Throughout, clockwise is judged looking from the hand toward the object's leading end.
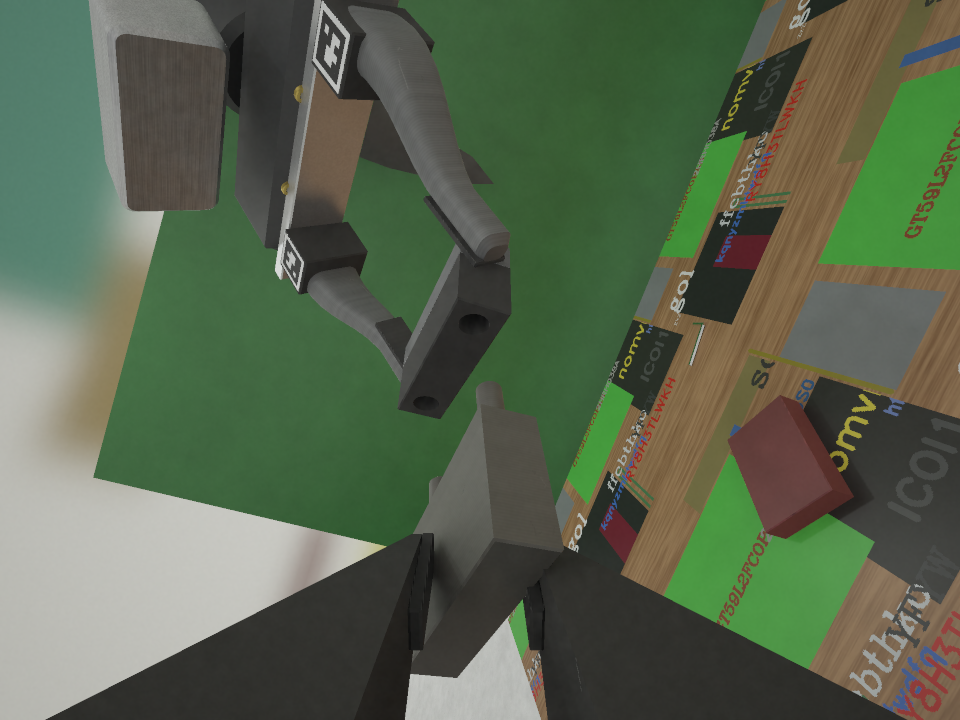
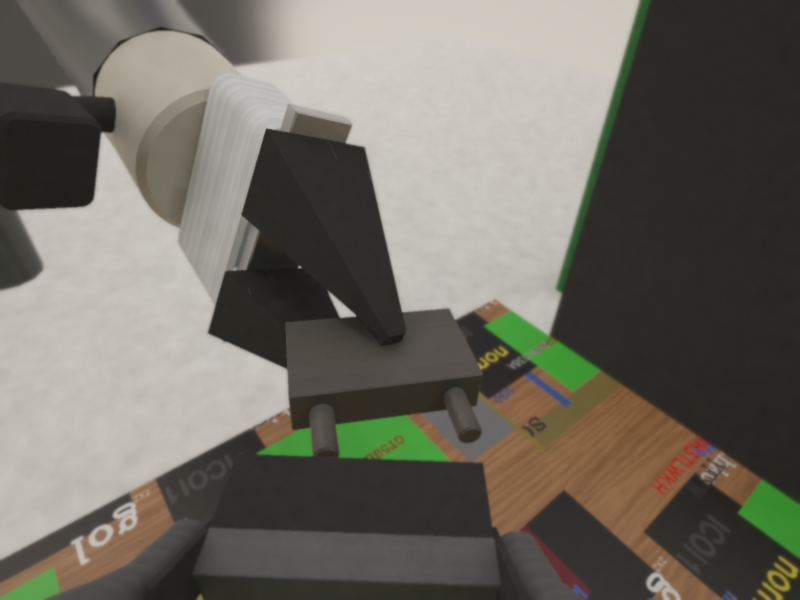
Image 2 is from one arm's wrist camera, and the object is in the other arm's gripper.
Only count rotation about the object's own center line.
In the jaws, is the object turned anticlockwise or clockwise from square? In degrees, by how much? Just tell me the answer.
clockwise, 21 degrees
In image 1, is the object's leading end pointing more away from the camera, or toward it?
away
